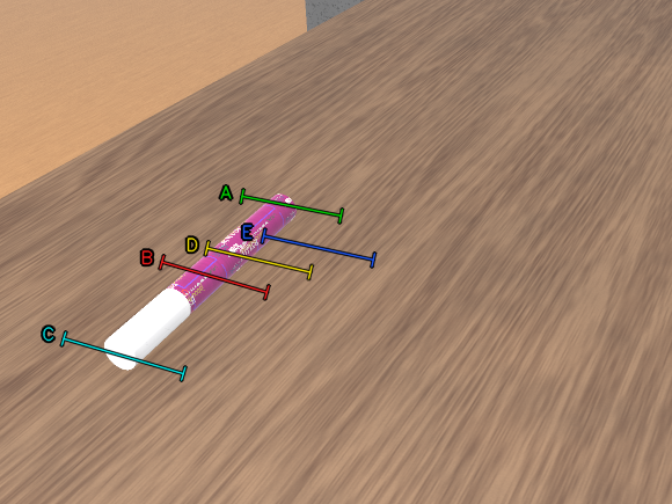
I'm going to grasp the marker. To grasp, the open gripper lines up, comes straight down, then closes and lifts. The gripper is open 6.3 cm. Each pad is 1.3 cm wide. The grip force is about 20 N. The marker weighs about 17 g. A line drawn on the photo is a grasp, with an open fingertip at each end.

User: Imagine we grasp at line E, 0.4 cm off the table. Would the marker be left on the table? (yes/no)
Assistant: yes
